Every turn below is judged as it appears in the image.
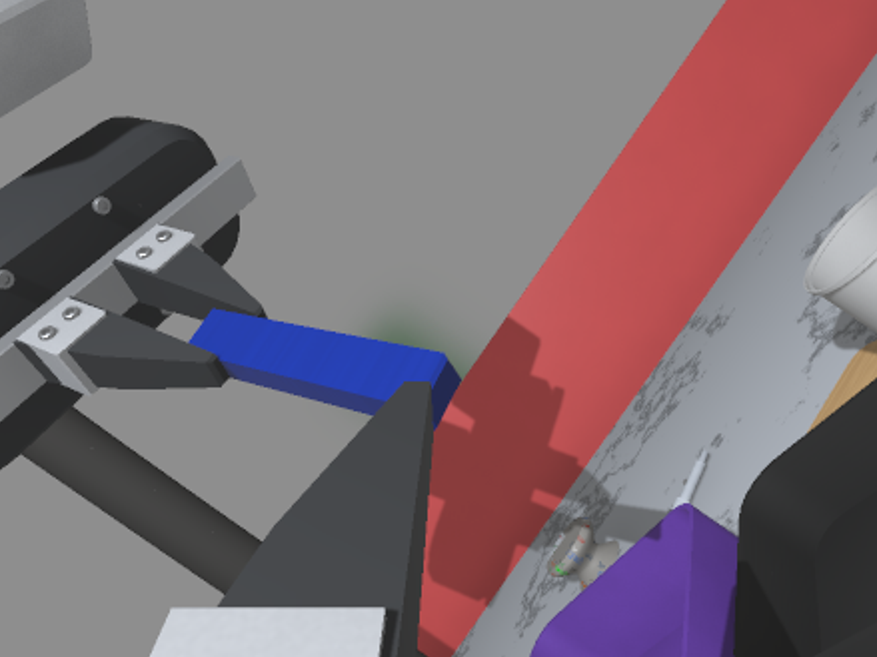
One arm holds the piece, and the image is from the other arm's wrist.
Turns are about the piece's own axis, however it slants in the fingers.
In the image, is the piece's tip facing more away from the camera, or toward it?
toward

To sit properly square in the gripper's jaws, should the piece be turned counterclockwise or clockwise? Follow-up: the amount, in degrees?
clockwise, 11°

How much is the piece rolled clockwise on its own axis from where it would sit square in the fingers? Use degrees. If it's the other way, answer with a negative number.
-11
